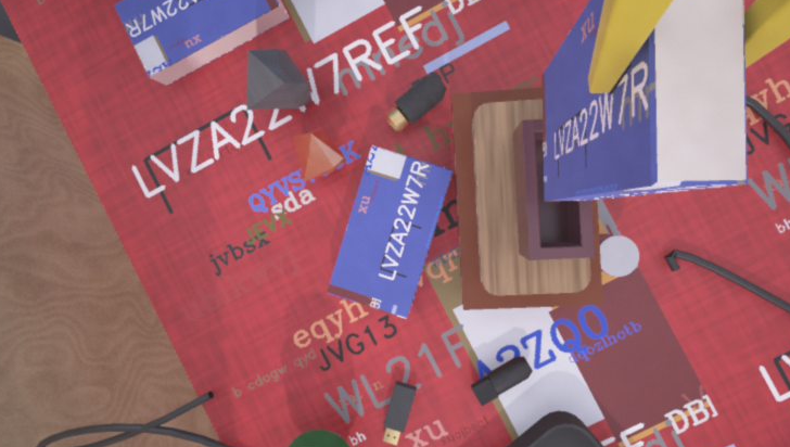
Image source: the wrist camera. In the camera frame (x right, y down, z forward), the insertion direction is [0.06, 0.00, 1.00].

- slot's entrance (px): [558, 188]
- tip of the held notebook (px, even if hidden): [564, 138]
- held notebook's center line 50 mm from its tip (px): [596, 115]
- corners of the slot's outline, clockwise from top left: [535, 131], [575, 129], [581, 245], [541, 247]
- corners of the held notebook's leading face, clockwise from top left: [543, 76], [582, 75], [584, 199], [545, 200]
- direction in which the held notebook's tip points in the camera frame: [0.06, 0.00, 1.00]
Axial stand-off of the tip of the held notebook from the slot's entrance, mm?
Can't tell exactly from nearly end-on: roughly 6 to 32 mm. A side view would help.
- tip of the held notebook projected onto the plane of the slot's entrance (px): [554, 144]
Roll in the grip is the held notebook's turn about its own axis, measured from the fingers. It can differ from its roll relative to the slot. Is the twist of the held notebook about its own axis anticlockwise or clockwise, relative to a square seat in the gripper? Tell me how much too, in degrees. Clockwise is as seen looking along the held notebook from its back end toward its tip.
0 degrees
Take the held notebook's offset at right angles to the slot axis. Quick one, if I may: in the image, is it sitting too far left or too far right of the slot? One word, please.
left
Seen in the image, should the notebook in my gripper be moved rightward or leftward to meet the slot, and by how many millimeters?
Rightward, 2 mm
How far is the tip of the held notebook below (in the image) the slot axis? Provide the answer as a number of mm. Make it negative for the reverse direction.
-25
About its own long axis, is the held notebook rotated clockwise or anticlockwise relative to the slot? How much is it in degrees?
clockwise, 2 degrees
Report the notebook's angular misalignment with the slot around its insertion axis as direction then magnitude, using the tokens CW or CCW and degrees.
CW 2
